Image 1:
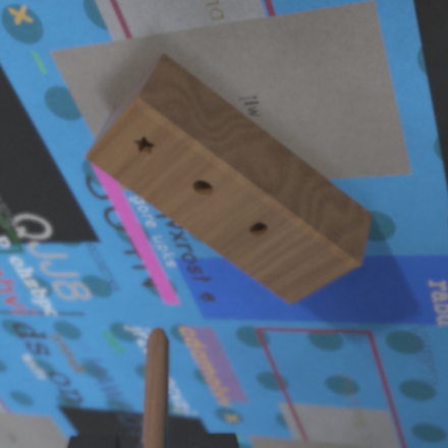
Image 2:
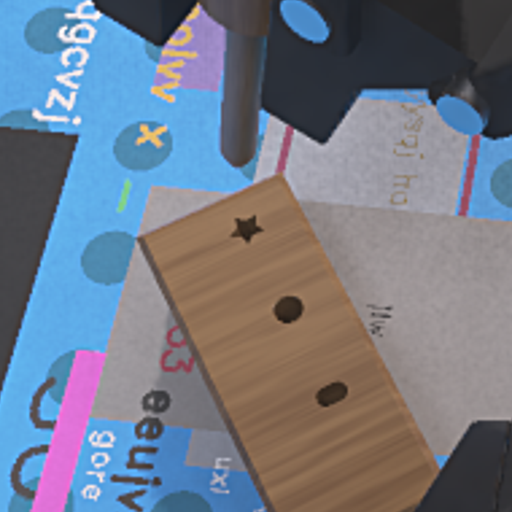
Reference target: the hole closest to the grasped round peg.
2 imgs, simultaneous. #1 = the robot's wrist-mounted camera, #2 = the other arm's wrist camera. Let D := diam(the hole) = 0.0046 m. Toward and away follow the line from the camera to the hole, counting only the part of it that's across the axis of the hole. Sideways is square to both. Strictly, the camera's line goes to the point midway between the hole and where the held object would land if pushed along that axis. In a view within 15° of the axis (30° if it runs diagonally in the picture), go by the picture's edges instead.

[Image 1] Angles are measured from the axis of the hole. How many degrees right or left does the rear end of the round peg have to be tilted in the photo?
15° left.
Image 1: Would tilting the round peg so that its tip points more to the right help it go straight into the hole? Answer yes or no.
yes
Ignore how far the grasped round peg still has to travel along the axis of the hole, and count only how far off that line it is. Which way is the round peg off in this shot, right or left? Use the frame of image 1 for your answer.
It's off to the right.
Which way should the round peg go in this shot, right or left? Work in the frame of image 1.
It should go left.
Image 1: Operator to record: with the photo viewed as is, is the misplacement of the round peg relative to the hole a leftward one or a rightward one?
Rightward
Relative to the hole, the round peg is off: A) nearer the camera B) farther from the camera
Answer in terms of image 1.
A
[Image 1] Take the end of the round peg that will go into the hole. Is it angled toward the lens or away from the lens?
Away from the lens
